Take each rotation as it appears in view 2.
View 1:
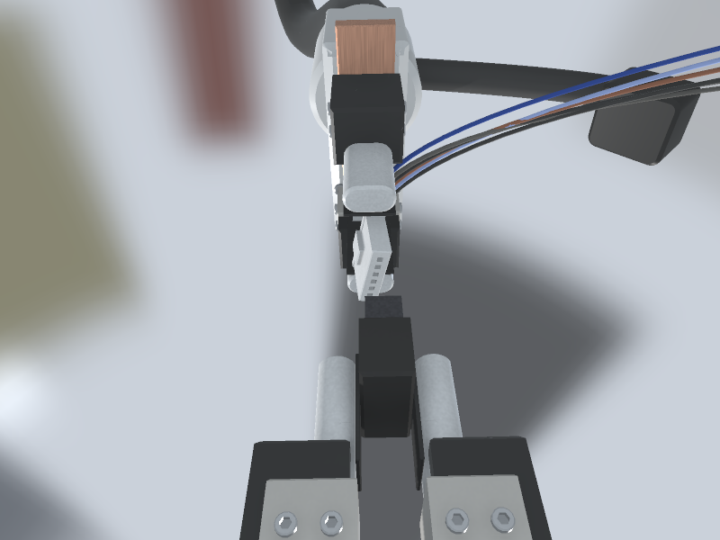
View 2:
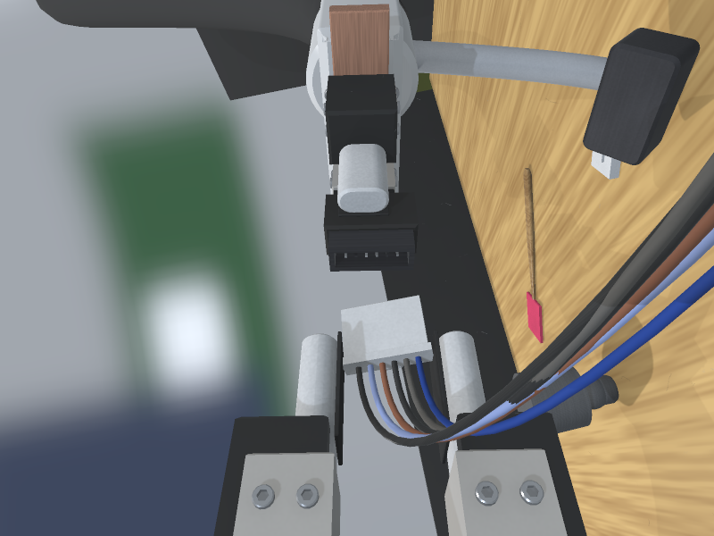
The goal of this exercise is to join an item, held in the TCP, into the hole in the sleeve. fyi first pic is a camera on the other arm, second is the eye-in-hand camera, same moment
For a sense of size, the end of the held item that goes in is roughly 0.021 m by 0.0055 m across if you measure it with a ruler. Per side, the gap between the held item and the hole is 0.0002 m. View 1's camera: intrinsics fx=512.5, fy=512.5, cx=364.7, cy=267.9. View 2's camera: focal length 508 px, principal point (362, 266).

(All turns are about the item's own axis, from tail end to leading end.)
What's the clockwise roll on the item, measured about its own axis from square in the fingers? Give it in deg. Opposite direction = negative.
-11
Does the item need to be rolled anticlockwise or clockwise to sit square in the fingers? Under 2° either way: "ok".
Clockwise
